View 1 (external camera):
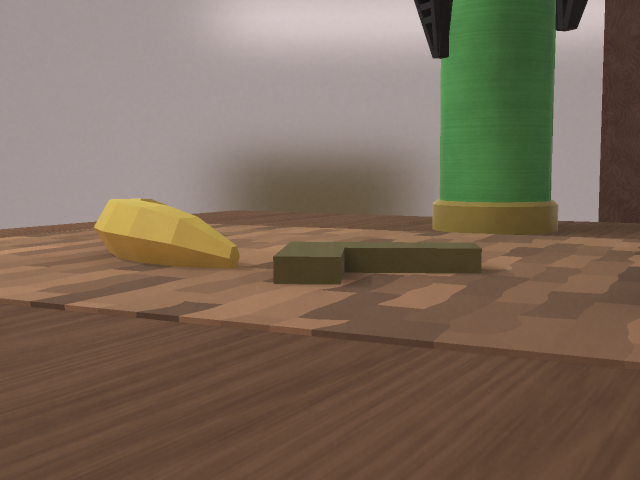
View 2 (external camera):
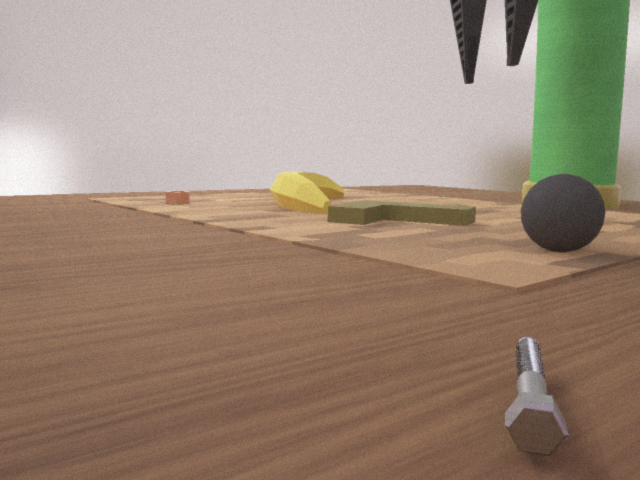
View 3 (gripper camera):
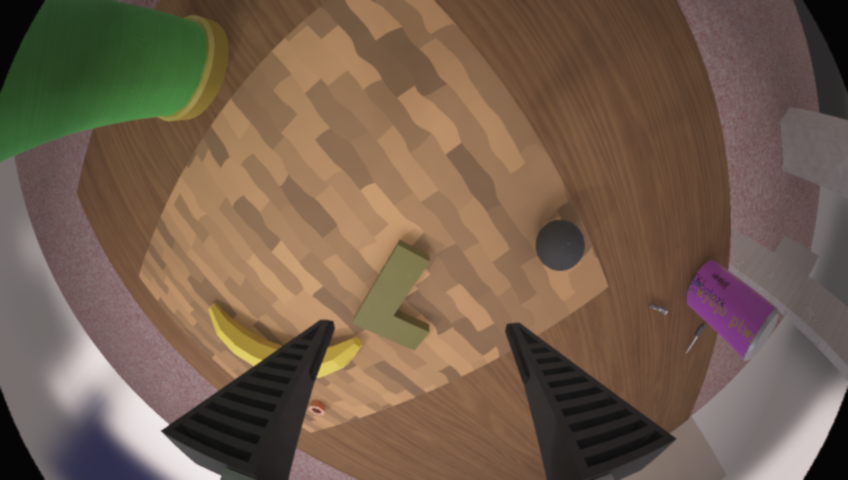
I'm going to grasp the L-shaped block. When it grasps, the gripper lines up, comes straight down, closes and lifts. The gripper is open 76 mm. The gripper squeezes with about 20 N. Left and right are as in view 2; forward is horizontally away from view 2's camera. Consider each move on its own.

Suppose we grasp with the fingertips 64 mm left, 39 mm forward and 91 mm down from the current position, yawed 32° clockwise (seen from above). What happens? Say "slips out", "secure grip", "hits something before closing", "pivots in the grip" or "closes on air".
hits something before closing

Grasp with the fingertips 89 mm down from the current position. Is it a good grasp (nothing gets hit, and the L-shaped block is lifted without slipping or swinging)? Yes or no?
No

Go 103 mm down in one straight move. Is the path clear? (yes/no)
no

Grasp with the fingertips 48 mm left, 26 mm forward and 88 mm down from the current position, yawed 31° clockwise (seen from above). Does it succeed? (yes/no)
yes

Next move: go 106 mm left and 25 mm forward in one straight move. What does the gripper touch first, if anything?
Nothing

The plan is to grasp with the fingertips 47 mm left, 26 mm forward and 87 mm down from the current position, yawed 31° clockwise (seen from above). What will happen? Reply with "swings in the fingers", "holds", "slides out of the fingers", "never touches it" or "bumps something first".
holds
